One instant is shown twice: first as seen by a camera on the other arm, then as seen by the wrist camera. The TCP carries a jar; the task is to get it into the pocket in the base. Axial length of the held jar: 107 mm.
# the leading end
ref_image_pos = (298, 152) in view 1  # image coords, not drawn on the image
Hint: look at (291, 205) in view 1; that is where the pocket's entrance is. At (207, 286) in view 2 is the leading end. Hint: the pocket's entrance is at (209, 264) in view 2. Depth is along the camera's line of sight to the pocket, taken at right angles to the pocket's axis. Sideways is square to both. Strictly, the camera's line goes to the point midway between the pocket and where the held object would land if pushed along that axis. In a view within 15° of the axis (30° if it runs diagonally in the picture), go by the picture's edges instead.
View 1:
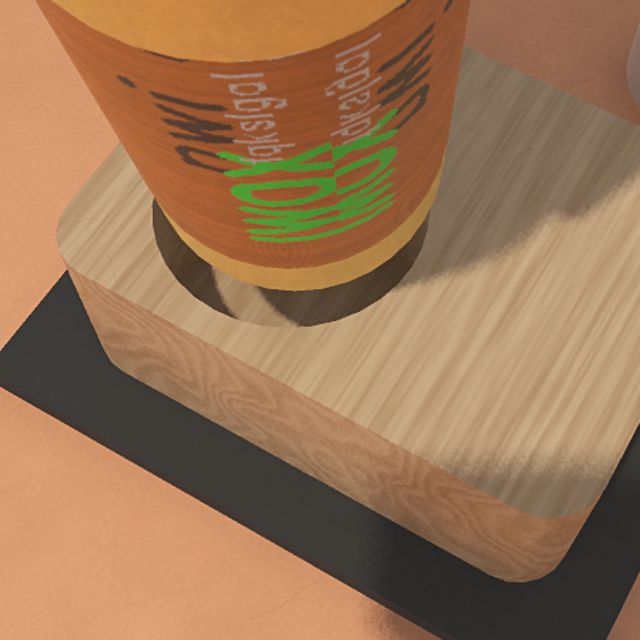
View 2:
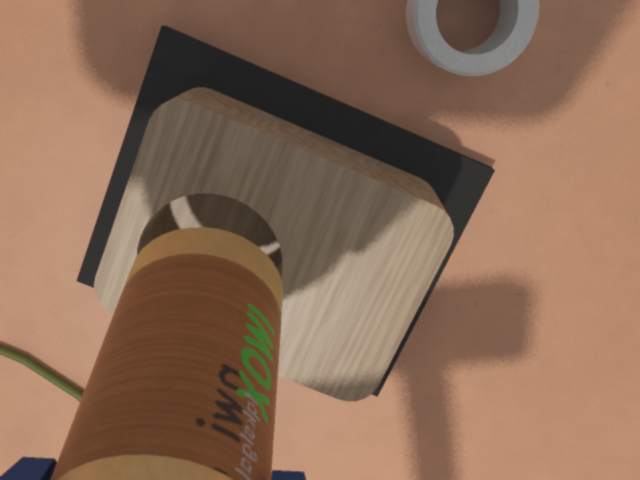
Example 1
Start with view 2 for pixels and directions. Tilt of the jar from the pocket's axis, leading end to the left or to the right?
left
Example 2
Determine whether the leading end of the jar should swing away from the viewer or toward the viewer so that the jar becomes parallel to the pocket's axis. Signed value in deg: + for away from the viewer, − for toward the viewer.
14
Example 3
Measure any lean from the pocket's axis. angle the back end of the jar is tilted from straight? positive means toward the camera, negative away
-14°
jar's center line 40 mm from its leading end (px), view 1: (273, 23)
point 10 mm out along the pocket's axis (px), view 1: (288, 169)
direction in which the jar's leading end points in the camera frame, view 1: [-0.01, 0.15, 0.99]
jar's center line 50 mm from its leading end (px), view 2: (178, 422)
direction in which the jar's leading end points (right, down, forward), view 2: [0.00, -0.56, 0.83]
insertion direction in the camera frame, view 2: [0.01, -0.32, 0.95]
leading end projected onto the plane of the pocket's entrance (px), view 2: (216, 267)
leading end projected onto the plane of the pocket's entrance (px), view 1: (302, 212)
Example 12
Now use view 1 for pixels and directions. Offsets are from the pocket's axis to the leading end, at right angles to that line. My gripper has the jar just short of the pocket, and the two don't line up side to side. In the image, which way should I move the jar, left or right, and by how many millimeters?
Left, 1.7 mm
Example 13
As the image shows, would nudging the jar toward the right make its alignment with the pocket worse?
Yes
